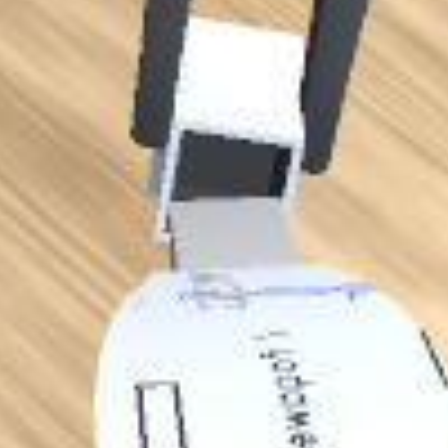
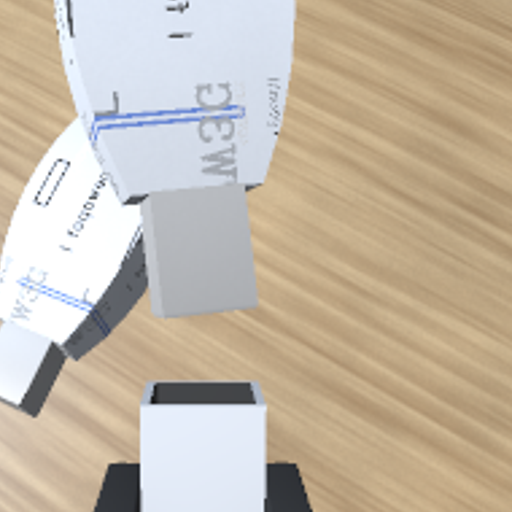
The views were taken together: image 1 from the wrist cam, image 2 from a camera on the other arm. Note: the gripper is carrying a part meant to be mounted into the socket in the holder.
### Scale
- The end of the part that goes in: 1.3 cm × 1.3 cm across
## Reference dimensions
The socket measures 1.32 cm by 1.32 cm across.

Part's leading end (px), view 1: (223, 245)
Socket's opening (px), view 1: (228, 190)
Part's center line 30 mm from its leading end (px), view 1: (253, 387)
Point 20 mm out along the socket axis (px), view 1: (229, 254)
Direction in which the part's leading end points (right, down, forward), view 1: [-0.14, -0.46, 0.88]
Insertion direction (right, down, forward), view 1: [-0.04, -0.38, 0.93]
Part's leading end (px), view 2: (203, 312)
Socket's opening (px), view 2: (202, 392)
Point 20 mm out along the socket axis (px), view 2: (202, 248)
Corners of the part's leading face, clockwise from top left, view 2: (154, 316), (236, 306), (255, 308), (165, 318)
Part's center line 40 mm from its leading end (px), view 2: (171, 35)
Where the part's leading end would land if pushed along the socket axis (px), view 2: (203, 388)
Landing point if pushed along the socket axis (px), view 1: (223, 211)
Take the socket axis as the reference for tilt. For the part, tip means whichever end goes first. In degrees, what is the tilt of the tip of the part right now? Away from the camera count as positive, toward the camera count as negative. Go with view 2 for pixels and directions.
-5°
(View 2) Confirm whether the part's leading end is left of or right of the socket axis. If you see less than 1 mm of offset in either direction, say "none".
none
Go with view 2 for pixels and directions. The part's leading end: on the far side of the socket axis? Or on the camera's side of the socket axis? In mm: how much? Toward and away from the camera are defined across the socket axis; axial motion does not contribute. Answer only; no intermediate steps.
Far side, 2.9 mm
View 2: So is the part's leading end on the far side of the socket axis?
Yes
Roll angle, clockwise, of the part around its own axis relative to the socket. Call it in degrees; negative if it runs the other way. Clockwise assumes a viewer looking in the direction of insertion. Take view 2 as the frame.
-10
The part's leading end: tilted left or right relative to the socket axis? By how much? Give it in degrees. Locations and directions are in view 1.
Left, 6°
